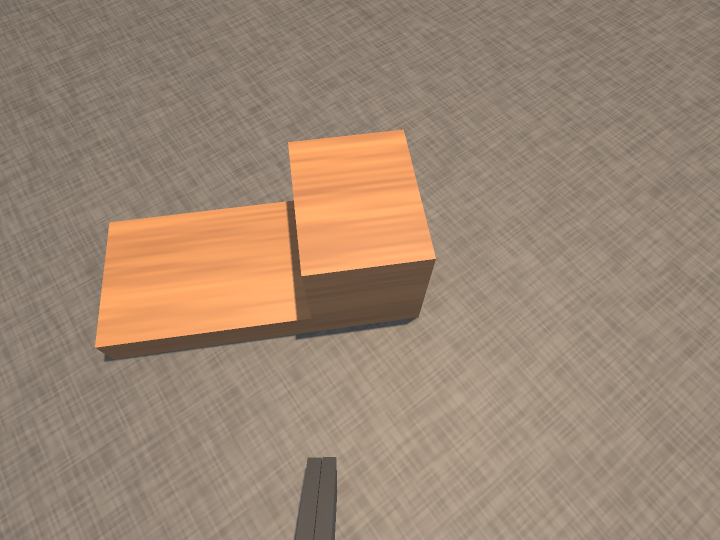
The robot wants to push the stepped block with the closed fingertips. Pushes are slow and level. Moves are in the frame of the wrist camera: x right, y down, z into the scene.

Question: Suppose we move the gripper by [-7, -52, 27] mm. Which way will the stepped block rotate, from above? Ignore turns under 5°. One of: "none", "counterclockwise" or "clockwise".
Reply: none
